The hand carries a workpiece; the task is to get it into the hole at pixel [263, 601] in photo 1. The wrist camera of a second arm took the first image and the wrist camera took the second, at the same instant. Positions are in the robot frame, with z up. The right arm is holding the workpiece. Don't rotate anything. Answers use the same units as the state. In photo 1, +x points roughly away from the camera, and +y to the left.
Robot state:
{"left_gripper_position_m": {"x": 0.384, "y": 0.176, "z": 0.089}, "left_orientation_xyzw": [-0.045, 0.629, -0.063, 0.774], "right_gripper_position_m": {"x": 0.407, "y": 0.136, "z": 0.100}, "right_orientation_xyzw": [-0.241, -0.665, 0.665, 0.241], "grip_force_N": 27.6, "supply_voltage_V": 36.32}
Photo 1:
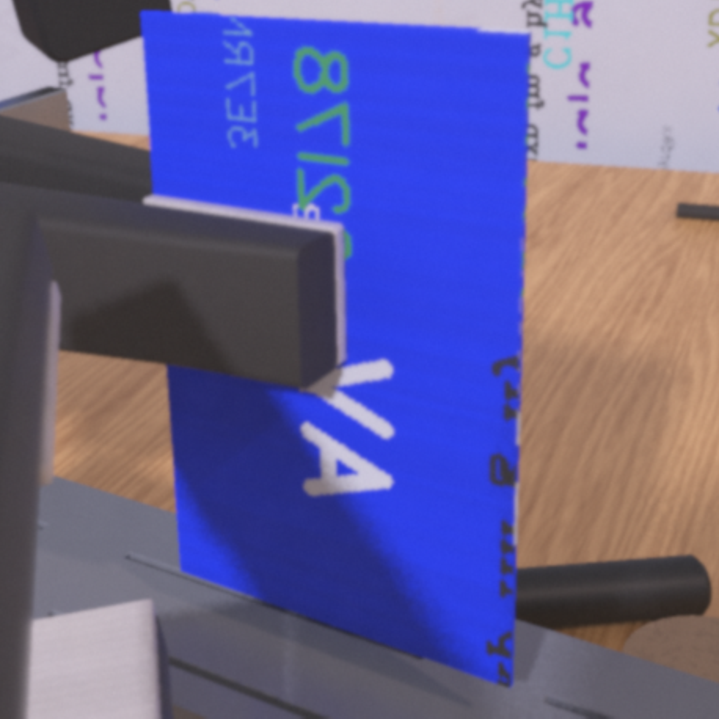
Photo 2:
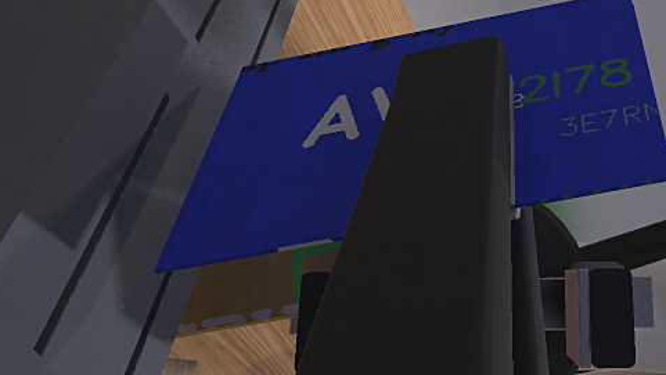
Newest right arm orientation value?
[-0.241, -0.665, 0.665, 0.241]

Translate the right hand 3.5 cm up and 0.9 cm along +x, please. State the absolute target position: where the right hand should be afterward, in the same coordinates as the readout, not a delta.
{"x": 0.416, "y": 0.136, "z": 0.135}
